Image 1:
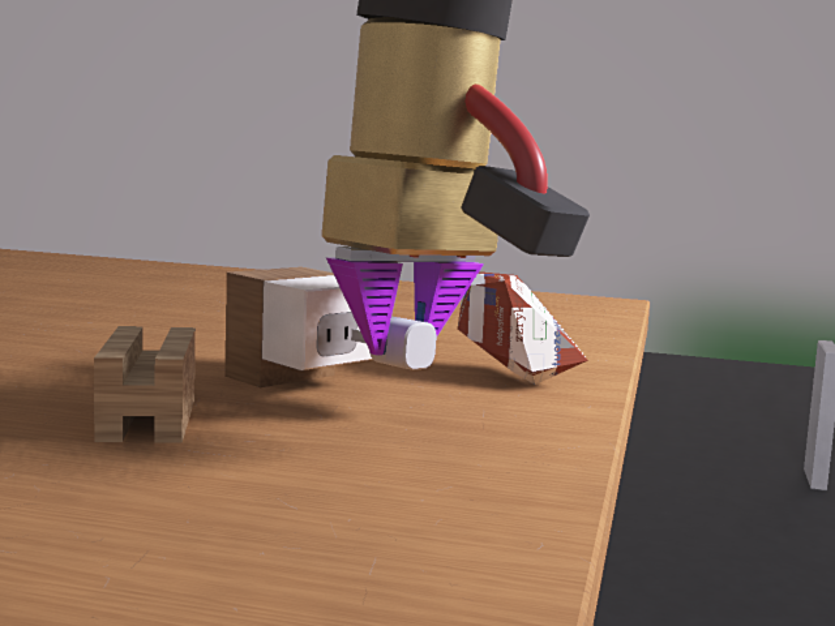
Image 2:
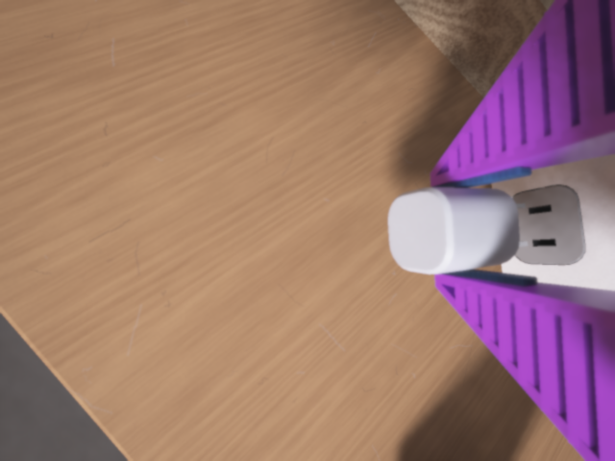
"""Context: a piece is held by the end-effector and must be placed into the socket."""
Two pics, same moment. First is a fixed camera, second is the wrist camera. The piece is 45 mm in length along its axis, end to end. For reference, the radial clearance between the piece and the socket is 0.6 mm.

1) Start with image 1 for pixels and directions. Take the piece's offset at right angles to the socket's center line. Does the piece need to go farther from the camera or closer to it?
Farther from the camera, by 2 mm.
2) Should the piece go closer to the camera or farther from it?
Farther
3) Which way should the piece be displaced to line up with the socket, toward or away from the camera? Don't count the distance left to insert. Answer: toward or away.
away
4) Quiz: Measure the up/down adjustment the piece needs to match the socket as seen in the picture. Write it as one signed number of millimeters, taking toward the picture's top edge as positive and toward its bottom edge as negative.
-3 mm
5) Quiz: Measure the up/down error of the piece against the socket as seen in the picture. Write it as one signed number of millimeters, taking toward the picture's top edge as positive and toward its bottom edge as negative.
+3 mm
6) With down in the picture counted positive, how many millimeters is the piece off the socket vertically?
-3 mm
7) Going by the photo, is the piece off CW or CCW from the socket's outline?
It's off 3° CW.
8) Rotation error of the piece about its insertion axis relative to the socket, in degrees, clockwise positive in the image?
+3
